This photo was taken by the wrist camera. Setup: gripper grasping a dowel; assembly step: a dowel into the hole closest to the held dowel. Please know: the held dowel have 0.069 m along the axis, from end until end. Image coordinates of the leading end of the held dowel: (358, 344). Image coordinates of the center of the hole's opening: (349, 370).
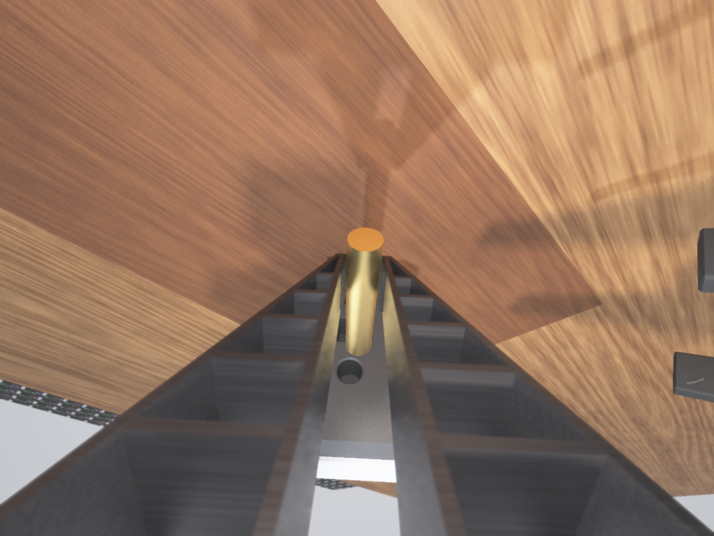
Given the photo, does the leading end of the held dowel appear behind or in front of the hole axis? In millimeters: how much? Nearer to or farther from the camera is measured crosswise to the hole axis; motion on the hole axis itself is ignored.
0.6 mm in front
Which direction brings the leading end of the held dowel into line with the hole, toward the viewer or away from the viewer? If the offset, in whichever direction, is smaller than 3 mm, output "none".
none
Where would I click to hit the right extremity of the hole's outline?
(362, 370)
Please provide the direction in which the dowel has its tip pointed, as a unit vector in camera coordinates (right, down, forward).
[-0.03, 0.70, 0.72]
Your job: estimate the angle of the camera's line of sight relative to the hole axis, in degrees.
27
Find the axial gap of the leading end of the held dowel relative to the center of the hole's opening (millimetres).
29.2
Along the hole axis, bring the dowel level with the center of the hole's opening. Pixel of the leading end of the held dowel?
(356, 371)
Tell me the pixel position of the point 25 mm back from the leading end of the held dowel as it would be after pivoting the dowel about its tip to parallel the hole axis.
(359, 314)
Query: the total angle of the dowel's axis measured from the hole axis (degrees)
0
